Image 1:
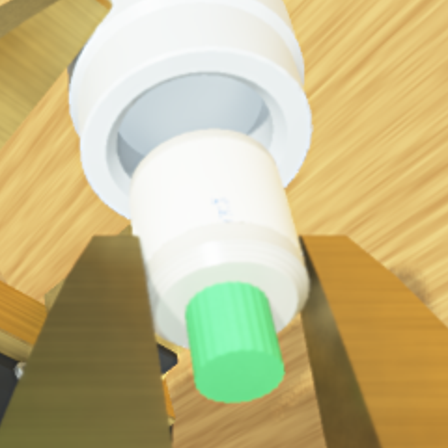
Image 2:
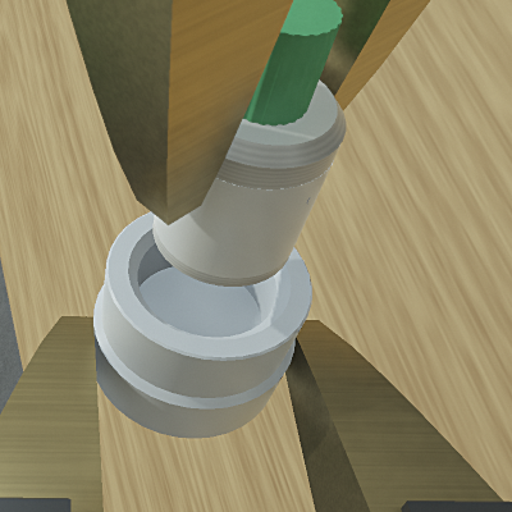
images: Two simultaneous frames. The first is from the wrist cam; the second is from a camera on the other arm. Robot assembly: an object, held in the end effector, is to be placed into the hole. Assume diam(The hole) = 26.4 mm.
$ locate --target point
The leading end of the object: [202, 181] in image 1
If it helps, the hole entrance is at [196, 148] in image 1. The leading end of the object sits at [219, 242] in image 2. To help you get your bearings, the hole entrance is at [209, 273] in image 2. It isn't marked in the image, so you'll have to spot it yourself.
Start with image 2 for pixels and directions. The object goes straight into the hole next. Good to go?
Yes. It's lined up and straight, so slide it straight in.
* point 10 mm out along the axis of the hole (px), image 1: [203, 188]
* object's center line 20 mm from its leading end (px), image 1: [219, 270]
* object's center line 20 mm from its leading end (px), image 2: [249, 145]
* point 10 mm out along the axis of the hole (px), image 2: [221, 234]
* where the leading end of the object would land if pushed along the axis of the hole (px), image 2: [209, 273]
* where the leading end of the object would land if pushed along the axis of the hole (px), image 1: [196, 148]
